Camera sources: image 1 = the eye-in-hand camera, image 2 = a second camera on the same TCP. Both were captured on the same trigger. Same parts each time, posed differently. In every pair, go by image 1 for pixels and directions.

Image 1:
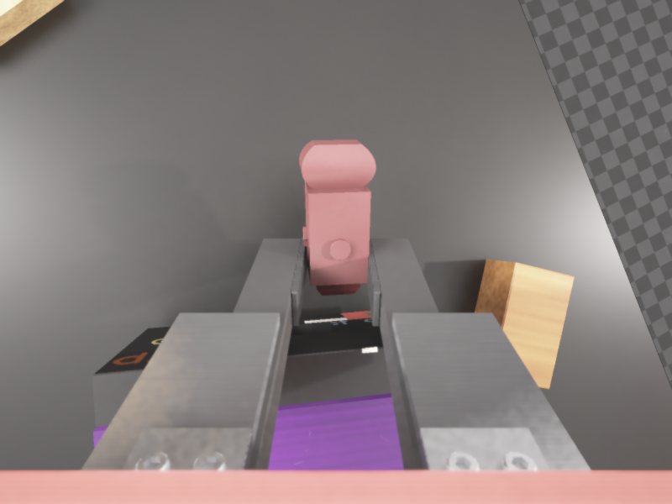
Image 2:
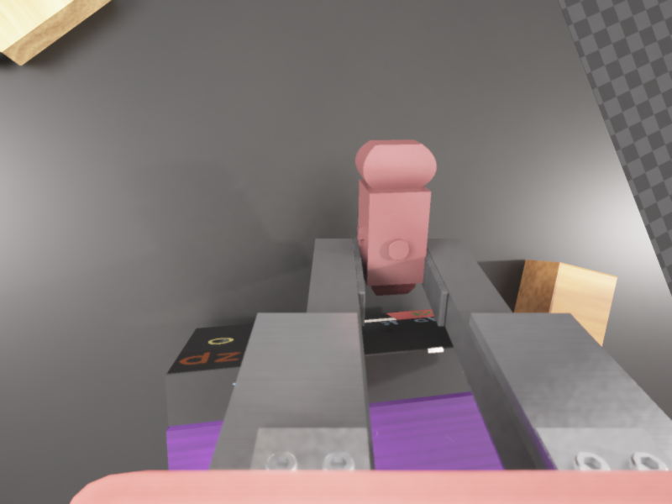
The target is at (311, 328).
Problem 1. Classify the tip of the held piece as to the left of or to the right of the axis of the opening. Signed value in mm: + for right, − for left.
9
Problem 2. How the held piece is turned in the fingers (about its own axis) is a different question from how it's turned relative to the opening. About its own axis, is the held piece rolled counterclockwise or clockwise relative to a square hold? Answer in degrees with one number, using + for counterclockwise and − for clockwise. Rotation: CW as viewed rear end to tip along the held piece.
7.1
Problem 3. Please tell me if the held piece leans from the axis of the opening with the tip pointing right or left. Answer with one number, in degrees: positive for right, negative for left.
-1.9
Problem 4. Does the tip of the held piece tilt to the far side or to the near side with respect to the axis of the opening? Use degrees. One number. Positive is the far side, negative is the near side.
20.2
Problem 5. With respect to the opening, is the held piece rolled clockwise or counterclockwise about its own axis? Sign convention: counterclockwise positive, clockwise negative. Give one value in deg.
-3.5
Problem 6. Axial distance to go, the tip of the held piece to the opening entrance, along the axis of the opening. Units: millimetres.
13 mm

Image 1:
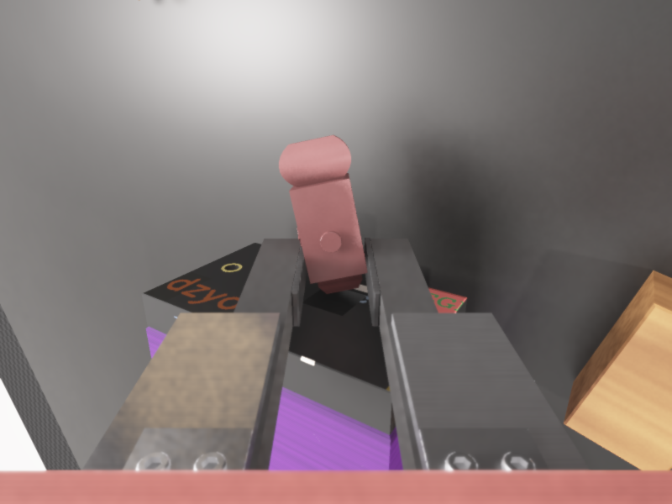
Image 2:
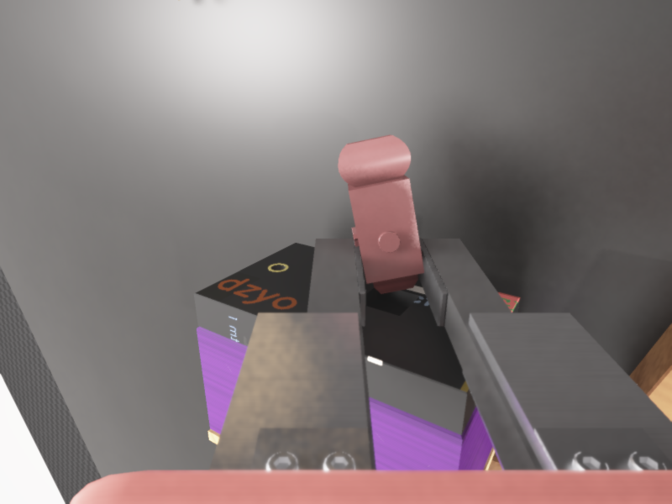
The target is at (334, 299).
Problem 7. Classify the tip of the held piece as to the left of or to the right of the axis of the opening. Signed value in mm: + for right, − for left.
3
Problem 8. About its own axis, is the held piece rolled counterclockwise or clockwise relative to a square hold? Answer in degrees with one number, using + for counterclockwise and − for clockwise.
-0.7
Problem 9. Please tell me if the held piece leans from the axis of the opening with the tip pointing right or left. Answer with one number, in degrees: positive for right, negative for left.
11.6
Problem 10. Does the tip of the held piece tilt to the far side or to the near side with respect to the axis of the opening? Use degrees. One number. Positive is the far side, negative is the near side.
-7.2
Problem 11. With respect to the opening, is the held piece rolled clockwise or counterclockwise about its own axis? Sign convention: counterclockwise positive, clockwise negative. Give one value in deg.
32.6
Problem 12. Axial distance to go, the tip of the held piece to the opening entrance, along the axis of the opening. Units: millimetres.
3 mm
